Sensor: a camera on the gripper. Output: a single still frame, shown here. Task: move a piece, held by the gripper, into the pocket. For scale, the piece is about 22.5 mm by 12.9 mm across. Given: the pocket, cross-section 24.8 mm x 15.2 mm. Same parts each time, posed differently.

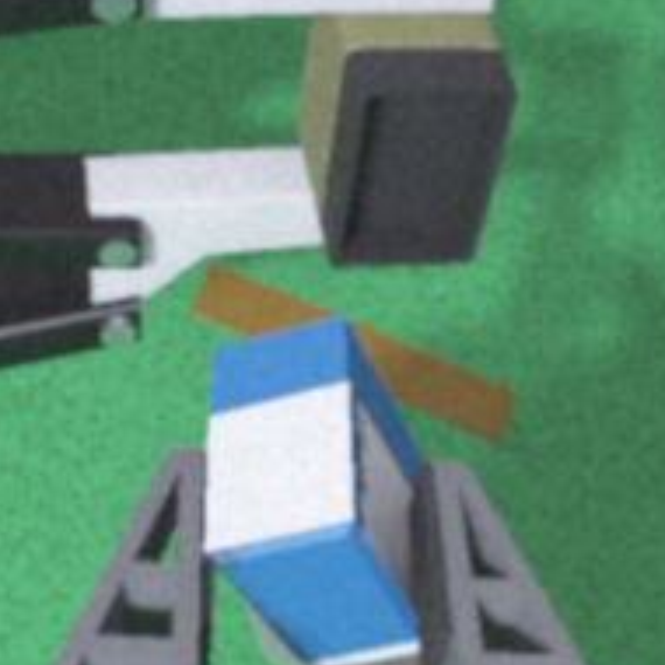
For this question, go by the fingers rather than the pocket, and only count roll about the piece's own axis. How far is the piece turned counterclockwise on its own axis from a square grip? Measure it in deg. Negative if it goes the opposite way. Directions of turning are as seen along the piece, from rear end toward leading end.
28
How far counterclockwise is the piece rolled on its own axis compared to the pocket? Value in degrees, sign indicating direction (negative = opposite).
28
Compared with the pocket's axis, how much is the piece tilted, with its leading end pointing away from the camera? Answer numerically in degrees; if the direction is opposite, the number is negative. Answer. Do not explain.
3
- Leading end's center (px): (321, 397)
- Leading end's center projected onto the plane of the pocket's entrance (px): (280, 196)

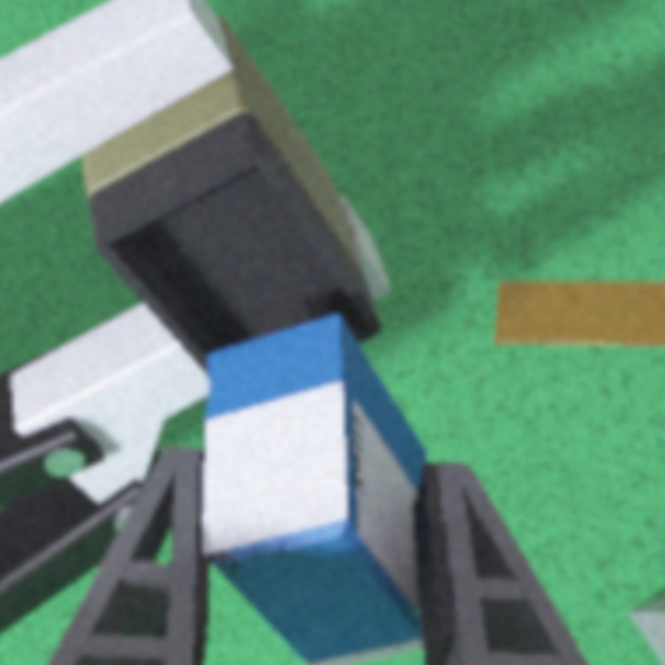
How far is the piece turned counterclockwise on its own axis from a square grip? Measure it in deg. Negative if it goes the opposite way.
30
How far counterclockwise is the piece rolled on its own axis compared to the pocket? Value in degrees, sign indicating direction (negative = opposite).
-2
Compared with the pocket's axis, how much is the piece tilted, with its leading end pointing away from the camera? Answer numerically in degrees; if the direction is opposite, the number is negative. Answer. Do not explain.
-2
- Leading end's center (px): (322, 397)
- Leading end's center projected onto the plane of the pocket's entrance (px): (309, 350)
